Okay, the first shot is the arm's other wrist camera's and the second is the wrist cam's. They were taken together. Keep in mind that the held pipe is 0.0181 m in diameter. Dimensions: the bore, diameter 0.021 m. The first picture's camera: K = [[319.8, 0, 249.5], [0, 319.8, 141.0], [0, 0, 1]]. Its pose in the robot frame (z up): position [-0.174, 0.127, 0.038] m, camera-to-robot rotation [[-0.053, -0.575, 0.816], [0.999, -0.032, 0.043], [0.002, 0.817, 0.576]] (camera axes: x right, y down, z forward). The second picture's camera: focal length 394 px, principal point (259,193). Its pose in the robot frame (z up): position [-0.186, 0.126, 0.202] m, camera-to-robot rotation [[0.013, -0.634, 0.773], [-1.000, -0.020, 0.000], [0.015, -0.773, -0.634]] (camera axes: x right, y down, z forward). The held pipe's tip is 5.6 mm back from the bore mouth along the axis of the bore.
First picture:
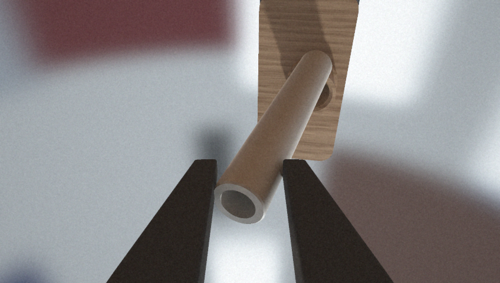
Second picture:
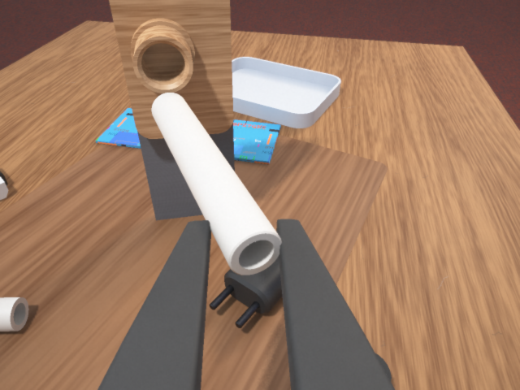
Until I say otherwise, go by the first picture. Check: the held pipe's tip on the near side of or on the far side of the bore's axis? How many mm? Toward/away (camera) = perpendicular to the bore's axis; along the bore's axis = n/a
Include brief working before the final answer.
The first picture: tip at (315,65), bore at (312,94)
The second picture: tip at (169,109), bore at (163,66)
Let g be the gap along the axis, d the offset away from the first picture's camera, and s the offset to the right in the first picture
s ≈ 2.6 mm
In the first picture it looks -15.7 mm out along the axis: 0.45 g + 0.9 d - 0.01 s = -15.7
In the second picture it looks 20.9 mm out along the axis: 0.36 g - 0.9 d + 0.23 s = 20.9
Solving: g = 5.7 mm, d = -20.3 mm
Answer: near side, 20.3 mm

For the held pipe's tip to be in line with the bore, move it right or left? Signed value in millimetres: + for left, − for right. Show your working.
Tip at (315,65), bore at (312,94)
Gap along the axis ≈ 5.6 mm
Pushed straight in, it lands at (315,62)
Its miss has a component of 4.4 px right
Scale that way ≈ 1.71 px/mm
Offset = 4.4 / 1.71 = 2.6 mm
Answer: +2.6

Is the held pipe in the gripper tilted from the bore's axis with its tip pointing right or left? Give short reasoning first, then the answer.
Tip at (315,65)
50 mm back along its center line: (291,108)
If it were straight, that would be at (317,109)
The difference has a component of 26.0 px left
At about 2.29 px/mm, that's 26.0 / 2.29 = 11.4 mm
Its back end leans asin(11.4 / 50) = 13° that way, so its tip points right
Answer: right

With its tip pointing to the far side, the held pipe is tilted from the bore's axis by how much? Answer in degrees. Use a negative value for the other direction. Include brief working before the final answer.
Tip at (315,65)
50 mm back along its center line: (291,108)
If it were straight, that would be at (317,109)
The difference has a component of 0.3 px to the far side
At about 1.98 px/mm, that's 0.3 / 1.98 = 0.2 mm
Its back end leans asin(0.2 / 50) = 0° that way
Answer: 0

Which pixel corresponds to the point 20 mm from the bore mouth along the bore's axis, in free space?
(312,110)

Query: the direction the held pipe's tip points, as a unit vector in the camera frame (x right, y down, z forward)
[0.37, -0.56, 0.74]

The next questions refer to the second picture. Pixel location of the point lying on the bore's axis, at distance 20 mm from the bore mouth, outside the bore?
(163,83)

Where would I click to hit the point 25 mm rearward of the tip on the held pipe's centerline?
(182,131)

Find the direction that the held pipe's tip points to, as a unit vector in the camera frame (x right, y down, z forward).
[-0.41, -0.56, 0.72]

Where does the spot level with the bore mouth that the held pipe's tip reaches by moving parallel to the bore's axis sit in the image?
(169,104)

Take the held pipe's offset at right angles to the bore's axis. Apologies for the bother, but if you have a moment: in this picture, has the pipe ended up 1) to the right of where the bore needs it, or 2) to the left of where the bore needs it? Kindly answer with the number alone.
1
